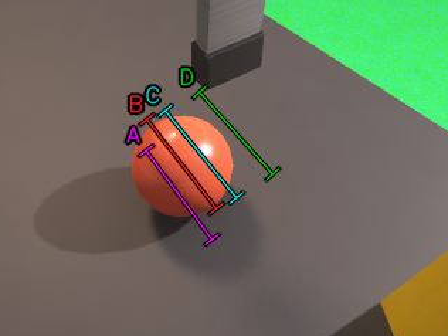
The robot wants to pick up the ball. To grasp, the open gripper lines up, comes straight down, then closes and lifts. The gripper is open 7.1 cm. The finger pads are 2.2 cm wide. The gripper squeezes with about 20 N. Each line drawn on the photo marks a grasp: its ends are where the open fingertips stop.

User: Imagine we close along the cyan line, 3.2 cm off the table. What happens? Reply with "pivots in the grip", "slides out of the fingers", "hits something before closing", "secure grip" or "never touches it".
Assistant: secure grip
